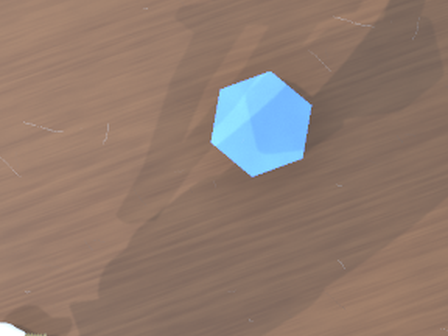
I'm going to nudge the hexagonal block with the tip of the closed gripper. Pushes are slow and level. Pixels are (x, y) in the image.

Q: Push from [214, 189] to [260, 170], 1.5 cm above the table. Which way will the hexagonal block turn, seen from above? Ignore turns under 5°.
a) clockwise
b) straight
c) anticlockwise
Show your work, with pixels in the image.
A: In the image, it goes mostly right.
The center of mass is at [260, 124].
The push's line passes below the center of mass.
Pushing right, below the center of mass, turns it counterclockwise.
Answer: c
